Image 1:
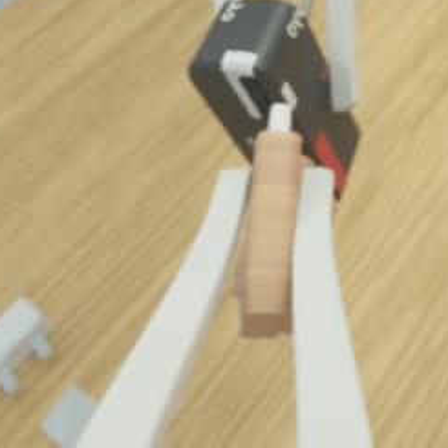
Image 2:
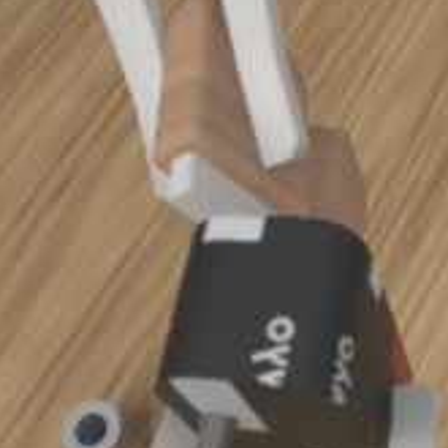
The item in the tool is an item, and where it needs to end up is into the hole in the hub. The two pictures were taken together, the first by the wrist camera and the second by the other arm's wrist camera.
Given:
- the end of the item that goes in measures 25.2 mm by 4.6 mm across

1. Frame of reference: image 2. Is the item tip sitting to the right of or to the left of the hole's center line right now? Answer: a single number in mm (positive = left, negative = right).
4
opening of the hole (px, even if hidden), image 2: (254, 260)
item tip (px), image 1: (277, 127)
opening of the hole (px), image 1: (265, 108)

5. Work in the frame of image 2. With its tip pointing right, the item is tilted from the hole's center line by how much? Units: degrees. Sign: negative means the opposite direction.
8.8

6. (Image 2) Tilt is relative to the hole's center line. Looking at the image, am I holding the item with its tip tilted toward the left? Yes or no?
No
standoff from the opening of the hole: 5 mm
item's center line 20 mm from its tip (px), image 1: (271, 205)
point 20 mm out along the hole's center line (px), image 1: (235, 176)

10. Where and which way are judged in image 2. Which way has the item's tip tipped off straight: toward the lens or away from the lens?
Toward the lens, by 14.1°.

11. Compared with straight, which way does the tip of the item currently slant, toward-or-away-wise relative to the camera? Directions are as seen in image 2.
Toward the camera

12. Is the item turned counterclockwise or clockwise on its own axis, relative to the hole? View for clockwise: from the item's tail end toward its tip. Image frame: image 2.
clockwise

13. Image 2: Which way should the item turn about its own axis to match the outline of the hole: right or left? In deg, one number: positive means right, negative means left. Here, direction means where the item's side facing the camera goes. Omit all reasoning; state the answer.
28.0
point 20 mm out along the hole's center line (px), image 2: (280, 147)
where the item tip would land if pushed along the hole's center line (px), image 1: (283, 111)
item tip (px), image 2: (233, 234)
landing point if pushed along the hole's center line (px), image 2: (226, 262)

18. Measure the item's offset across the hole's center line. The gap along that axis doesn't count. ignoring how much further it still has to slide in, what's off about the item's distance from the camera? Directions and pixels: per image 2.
it's too far

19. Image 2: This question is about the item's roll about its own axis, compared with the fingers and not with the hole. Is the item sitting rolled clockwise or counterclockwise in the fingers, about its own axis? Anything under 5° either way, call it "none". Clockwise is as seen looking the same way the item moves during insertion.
clockwise

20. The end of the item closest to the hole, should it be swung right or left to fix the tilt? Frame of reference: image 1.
It should be swung right.

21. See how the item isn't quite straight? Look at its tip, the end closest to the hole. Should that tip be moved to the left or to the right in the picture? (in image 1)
Right

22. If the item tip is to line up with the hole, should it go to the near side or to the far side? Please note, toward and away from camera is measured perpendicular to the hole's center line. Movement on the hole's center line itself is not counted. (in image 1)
far side

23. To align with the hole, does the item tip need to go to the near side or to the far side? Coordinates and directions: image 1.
far side
